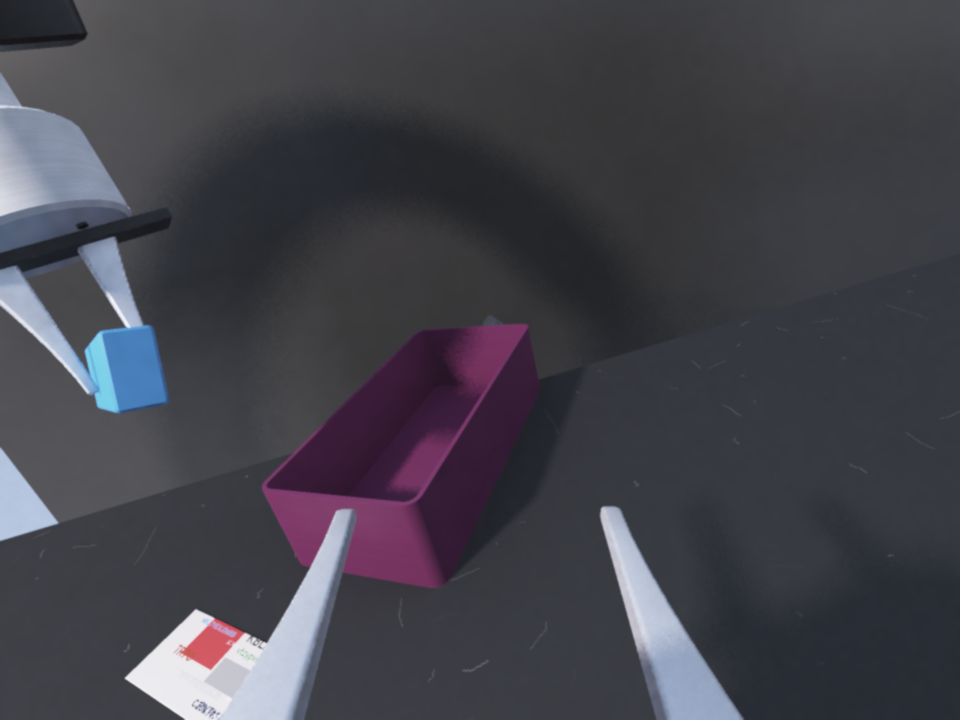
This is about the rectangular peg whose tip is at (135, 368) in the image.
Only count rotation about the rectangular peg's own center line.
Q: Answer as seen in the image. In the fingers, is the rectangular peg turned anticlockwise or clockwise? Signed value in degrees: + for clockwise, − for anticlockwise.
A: 17

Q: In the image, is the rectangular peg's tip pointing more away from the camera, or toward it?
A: toward

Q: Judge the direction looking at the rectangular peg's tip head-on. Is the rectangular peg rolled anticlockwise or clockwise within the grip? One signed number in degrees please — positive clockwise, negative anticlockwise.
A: 17

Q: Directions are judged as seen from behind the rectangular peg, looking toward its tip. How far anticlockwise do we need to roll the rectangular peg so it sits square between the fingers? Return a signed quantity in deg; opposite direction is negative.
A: -17
